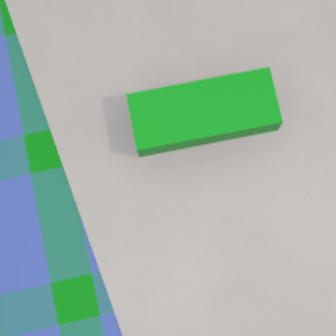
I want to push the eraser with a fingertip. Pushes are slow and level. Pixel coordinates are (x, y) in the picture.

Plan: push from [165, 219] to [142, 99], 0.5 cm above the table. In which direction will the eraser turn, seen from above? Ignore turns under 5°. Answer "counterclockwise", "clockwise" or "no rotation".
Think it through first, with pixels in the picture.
In the picture, it goes mostly up.
The center of mass is at [203, 112].
The push's line passes left of the center of mass.
Pushing up, left of the center of mass, turns it clockwise.
Answer: clockwise
